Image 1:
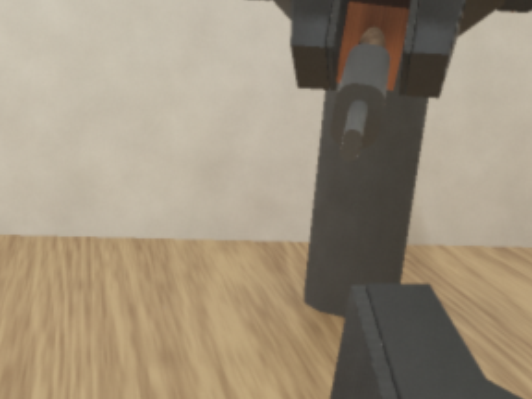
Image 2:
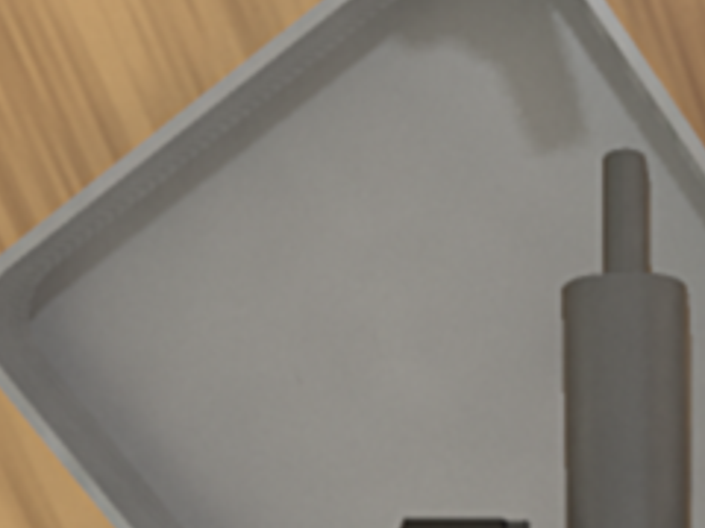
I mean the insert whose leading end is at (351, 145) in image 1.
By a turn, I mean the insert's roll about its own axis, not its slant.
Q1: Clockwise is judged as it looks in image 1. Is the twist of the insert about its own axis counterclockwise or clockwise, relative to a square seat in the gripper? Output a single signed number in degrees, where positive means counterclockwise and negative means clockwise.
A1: -4.7
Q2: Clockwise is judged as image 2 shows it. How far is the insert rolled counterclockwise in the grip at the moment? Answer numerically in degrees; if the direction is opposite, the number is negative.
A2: 4.7
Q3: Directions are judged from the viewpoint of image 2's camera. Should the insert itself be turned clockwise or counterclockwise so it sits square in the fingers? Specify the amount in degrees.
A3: 4.7 degrees clockwise
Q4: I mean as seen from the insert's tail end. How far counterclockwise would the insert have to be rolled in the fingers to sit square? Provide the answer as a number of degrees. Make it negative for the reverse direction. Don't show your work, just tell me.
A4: -4.7
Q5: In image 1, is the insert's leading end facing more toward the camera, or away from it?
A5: Toward
